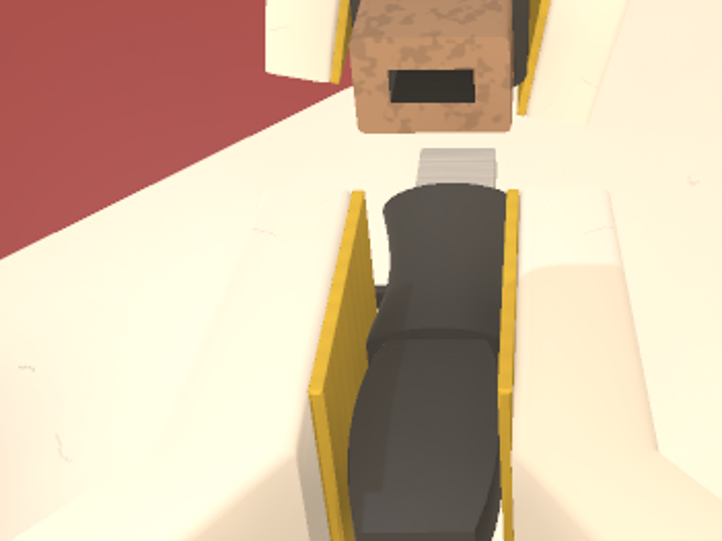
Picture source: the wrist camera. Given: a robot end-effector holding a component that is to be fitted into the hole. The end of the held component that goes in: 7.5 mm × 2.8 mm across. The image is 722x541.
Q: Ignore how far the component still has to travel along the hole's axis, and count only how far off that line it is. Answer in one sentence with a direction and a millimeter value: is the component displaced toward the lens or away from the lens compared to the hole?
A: It is displaced 6 mm away from the lens.
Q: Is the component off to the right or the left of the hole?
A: It's off to the right.
